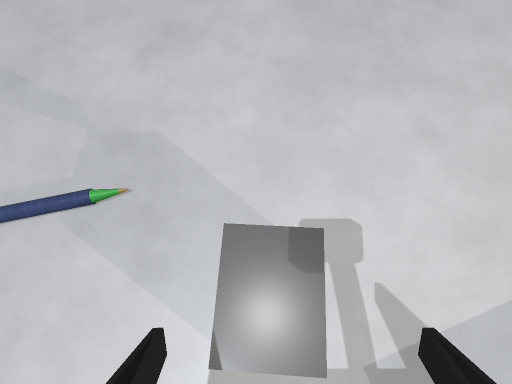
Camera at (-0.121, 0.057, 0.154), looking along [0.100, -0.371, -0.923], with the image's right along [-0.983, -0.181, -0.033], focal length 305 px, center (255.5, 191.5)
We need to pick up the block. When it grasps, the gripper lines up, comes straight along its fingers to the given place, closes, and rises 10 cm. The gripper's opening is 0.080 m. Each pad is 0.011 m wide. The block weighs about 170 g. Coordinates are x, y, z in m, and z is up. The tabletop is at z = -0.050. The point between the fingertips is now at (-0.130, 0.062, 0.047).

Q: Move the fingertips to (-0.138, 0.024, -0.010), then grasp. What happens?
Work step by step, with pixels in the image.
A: Open fingertips: (233, 260) and (385, 258)
Their height above the table: 0.040 m
Way in: a finger hits the block at (223, 307).
Answer: A finger hits the block on the way in.
